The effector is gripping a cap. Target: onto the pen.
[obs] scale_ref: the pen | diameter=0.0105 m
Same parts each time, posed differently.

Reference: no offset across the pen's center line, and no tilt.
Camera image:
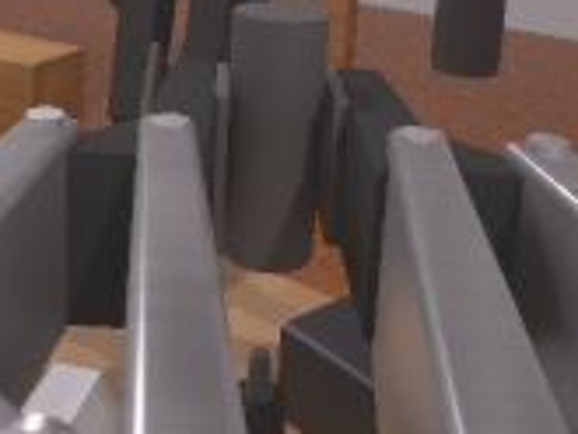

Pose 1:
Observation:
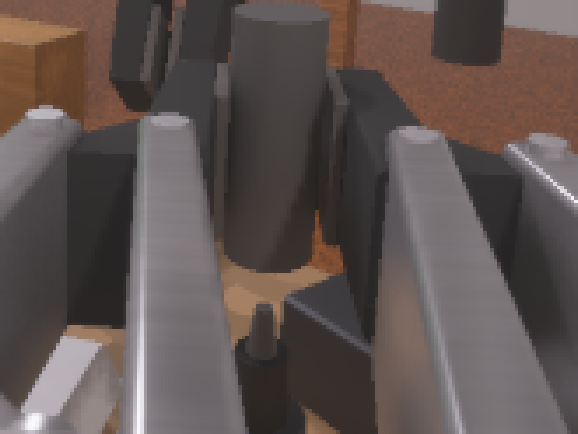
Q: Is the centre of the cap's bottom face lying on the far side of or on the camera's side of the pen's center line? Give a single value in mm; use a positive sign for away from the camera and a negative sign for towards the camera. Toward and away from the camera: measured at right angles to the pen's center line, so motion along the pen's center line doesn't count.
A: 0.0
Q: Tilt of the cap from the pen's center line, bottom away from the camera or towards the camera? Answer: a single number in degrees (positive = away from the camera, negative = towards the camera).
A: 0
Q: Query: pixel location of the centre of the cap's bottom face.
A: (266,251)
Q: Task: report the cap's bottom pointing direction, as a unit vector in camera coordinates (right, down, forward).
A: [-0.04, 0.98, 0.22]

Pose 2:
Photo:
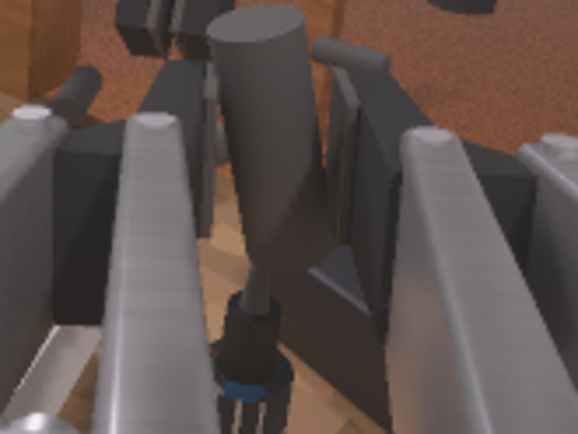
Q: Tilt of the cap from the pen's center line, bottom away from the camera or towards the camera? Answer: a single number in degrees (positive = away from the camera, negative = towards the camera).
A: +5
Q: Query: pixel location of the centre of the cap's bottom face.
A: (290,246)
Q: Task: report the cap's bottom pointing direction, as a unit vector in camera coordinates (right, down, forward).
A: [0.17, 0.93, 0.33]

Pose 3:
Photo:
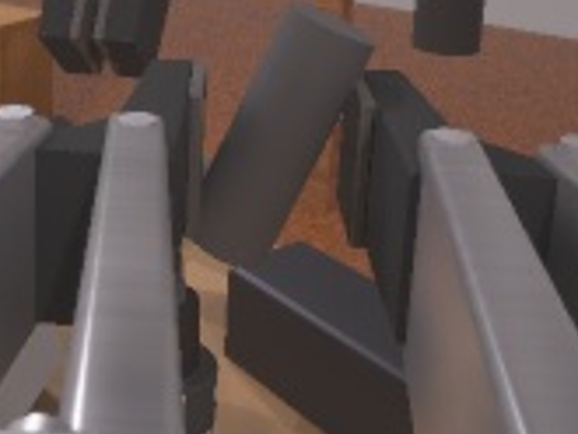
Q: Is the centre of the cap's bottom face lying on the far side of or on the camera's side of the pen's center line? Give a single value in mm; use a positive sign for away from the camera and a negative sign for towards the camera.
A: -1.0
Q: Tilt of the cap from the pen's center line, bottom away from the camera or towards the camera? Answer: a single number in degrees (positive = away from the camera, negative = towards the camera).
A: 0
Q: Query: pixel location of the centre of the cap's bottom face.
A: (223,241)
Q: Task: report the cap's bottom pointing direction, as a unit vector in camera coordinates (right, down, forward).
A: [-0.41, 0.89, 0.20]

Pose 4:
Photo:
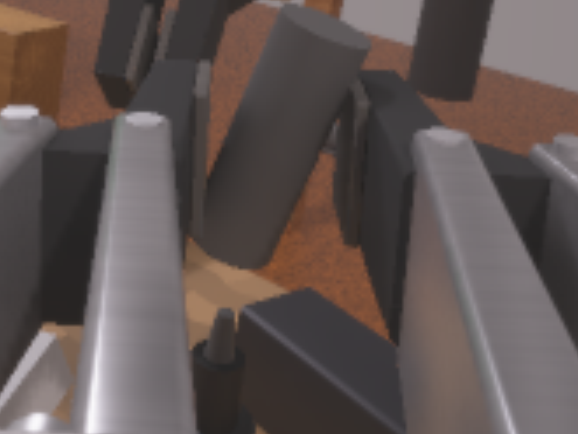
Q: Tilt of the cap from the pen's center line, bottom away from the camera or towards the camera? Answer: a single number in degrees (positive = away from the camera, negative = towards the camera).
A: +4
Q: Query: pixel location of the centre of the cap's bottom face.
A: (228,241)
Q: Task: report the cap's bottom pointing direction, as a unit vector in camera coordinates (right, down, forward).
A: [-0.35, 0.89, 0.29]

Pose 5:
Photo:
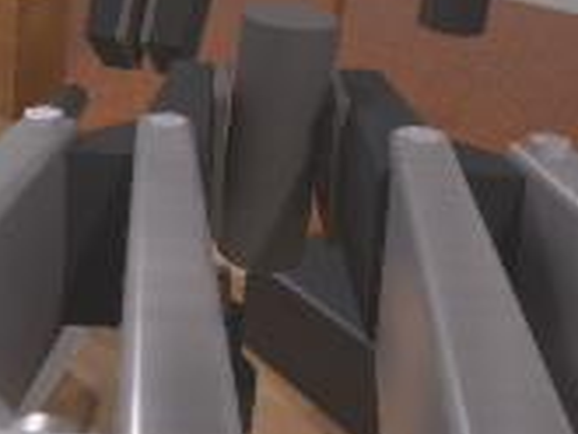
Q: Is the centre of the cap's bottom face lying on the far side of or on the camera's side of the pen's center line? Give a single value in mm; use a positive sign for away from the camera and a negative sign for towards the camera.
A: -1.7
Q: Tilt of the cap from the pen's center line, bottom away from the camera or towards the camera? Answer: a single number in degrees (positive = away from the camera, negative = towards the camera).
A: 0
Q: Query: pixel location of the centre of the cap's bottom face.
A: (259,249)
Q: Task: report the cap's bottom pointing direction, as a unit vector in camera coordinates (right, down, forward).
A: [-0.09, 0.96, 0.27]

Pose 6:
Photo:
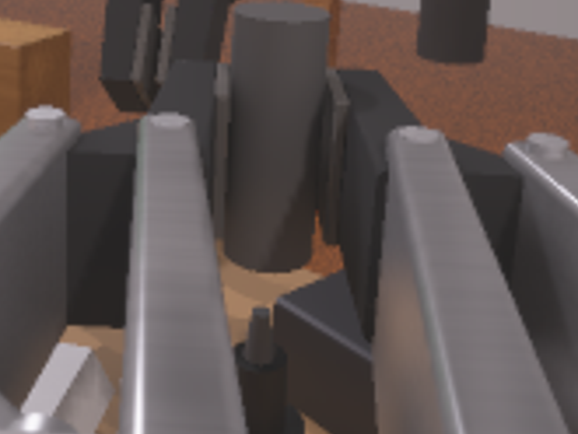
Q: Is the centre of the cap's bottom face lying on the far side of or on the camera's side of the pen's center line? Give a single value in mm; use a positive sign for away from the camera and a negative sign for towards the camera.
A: +2.7
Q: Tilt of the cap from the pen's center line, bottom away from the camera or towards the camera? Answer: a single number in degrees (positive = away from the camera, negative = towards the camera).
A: 0
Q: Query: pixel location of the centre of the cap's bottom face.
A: (266,251)
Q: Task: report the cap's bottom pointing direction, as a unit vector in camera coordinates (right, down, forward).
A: [-0.04, 0.98, 0.21]
